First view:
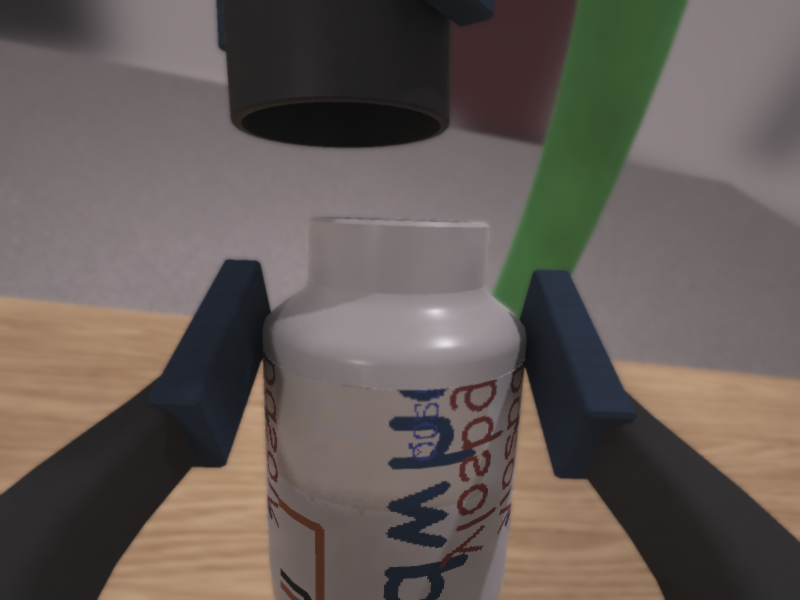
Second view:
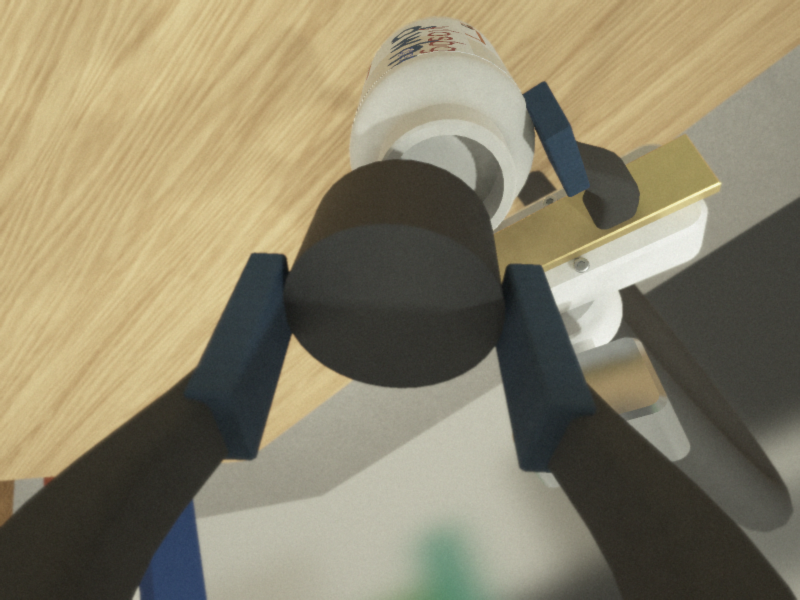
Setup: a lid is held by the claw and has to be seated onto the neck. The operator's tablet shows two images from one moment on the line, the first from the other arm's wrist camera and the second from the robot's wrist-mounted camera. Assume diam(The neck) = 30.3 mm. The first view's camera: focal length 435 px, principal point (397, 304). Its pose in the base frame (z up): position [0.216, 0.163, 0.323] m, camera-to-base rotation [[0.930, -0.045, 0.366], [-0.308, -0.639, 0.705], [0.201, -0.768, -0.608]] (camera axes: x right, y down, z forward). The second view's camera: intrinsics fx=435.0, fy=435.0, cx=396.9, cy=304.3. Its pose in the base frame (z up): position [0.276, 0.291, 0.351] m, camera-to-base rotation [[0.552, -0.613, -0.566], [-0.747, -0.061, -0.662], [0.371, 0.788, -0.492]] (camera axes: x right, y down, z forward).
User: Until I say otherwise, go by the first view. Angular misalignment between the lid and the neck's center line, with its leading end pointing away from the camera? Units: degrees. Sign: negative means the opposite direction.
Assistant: -2
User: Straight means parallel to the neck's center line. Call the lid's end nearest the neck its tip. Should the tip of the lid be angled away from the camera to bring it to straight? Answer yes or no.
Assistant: yes
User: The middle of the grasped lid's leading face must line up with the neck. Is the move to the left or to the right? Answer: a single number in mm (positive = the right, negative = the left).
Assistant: +9
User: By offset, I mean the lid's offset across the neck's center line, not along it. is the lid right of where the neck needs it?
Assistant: no
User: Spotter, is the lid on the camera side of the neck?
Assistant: No
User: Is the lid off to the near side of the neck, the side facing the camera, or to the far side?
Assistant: far
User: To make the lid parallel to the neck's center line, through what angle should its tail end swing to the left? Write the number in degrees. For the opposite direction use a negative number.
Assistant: -2
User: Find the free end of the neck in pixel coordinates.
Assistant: (398, 219)
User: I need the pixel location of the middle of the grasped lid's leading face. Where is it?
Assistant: (343, 129)
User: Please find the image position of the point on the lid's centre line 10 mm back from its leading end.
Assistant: (341, 64)
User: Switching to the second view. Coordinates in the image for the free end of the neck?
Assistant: (445, 192)
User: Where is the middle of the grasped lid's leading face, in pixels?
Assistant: (401, 245)
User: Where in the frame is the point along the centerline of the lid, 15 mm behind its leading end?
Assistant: (395, 294)
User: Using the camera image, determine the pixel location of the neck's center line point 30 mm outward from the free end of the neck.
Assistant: (456, 280)
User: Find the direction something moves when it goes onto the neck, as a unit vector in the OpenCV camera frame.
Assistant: [0.02, -0.67, 0.75]
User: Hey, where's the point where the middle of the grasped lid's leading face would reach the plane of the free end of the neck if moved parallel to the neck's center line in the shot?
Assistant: (402, 208)
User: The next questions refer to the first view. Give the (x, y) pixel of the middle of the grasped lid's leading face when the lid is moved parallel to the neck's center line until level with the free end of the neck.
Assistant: (342, 217)
